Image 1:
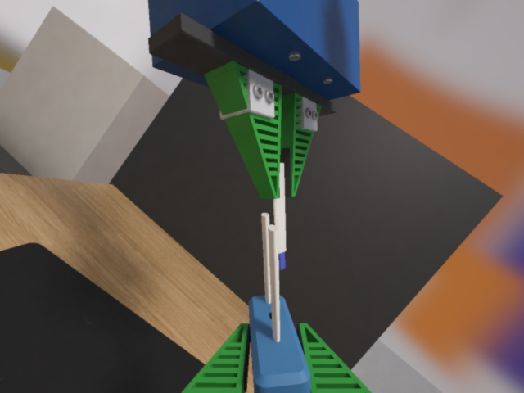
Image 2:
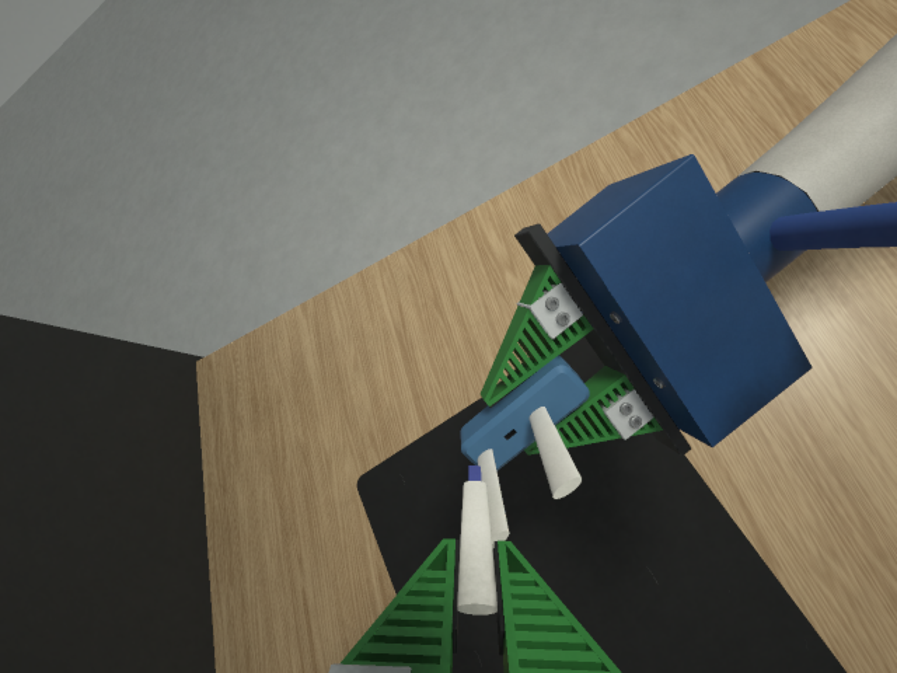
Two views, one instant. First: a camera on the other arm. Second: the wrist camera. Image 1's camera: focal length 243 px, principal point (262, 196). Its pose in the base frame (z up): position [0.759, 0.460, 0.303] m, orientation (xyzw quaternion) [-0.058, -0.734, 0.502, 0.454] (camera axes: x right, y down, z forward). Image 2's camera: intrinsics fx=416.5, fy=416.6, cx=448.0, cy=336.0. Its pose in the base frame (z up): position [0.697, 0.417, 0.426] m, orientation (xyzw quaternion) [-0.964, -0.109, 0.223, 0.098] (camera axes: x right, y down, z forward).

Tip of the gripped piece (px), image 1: (281, 268)
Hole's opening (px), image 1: (271, 315)
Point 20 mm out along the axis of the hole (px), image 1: (270, 277)
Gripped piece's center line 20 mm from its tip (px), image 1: (280, 233)
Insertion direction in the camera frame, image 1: [0.04, 0.99, 0.12]
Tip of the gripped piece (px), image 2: (474, 467)
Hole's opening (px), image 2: (510, 434)
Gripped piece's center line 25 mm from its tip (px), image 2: (475, 514)
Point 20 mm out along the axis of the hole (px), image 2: (517, 462)
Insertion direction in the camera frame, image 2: [0.01, -0.30, 0.95]
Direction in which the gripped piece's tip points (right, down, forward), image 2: [0.05, -0.34, 0.94]
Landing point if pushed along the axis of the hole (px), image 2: (472, 442)
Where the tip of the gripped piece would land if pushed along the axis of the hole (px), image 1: (282, 298)
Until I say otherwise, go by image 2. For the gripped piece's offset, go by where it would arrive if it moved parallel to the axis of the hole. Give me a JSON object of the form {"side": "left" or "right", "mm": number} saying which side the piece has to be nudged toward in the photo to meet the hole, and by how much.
{"side": "right", "mm": 16.6}
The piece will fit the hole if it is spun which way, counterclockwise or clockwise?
counterclockwise
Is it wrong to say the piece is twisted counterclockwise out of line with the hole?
Yes
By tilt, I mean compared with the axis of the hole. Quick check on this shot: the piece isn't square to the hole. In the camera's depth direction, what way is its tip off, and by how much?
Toward the camera, 2°
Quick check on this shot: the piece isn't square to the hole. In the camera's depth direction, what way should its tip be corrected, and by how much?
Away from the camera, 2°
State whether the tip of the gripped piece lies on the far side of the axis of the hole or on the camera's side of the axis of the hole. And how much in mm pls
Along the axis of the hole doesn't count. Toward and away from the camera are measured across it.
1.3 mm to the far side
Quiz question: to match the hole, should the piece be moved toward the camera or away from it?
Toward it
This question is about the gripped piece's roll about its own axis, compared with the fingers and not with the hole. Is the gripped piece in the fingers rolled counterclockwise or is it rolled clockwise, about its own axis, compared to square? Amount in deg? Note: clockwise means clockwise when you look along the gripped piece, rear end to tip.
Can't tell exactly from this view: probably between 6° clockwise and 24° counterclockwise. I'd look again from closer, or from another side.
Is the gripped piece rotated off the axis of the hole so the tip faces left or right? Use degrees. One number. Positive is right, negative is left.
+3
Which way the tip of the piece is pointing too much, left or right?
It points too much to the right.
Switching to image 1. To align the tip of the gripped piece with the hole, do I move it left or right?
Left
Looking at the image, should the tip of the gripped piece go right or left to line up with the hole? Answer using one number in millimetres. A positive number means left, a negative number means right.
+6.1
